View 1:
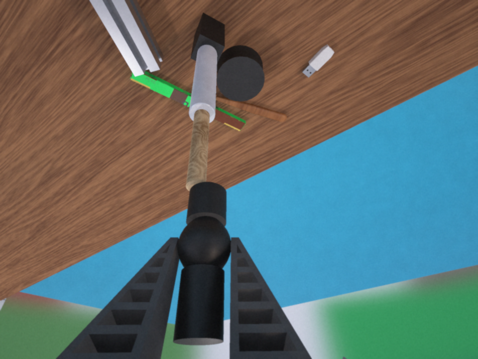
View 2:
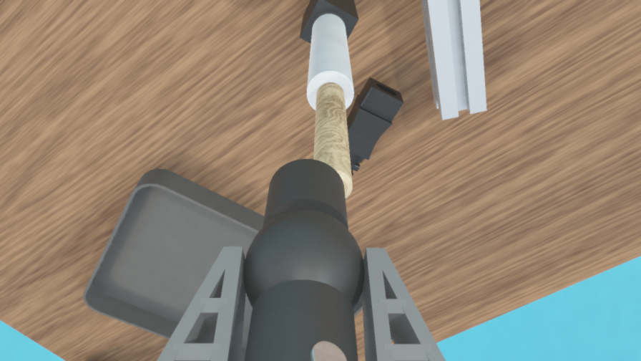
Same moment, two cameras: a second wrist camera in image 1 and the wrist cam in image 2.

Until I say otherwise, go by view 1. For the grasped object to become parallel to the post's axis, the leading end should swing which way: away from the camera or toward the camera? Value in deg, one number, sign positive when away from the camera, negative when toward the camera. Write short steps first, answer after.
If it were straight, the grasped object would be seen about 53° from end-on
It's seen about 54° from end-on
Its back end leans 54 - 53 = 1° away from the camera, so its leading end points toward the camera
So: 1
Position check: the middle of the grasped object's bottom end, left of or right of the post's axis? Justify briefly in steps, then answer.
Leading end at x=208, y=192, post at x=195, y=188
Gap along the axis ≈ 2.3 mm
Pushed straight on, it lands at x=208, y=189
Its miss has a component of 12.8 px right
Scale that way ≈ 1.82 px/mm
Offset = 12.8 / 1.82 = 7.0 mm
So: right
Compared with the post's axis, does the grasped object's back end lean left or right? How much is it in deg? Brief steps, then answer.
Leading end at x=208, y=192
50 mm back along its center line: x=202, y=286
If it were straight, that would be at x=203, y=285
The difference has a component of 1.6 px left
At about 2.33 px/mm, that's 1.6 / 2.33 = 0.7 mm
Its back end leans asin(0.7 / 50) = 1° that way, so its leading end points right
So: left, 1 degree
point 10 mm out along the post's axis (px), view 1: x=194, y=203
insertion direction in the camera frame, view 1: [-0.04, -0.77, 0.64]
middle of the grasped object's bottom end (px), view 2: x=306, y=191
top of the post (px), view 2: x=332, y=189
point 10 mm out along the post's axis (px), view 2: x=333, y=211
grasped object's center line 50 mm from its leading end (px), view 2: x=302, y=344
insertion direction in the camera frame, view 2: [0.01, -0.54, 0.84]
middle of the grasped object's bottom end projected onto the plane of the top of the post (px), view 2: x=307, y=186
